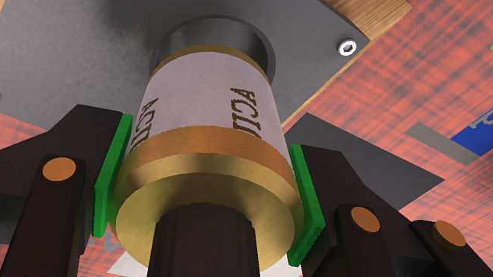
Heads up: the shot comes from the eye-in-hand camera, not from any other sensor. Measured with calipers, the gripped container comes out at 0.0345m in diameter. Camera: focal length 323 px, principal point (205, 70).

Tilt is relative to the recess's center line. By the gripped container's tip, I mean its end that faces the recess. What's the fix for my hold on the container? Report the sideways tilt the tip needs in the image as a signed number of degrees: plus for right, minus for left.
-5°
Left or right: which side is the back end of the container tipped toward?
Left
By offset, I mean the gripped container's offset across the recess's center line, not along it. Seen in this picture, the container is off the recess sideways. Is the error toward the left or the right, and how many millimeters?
Toward the left, 2.2 mm
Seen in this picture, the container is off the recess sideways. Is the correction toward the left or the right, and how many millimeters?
Toward the right, 2.2 mm
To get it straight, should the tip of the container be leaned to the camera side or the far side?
Lean it 5° to the camera side.
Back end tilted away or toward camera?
toward
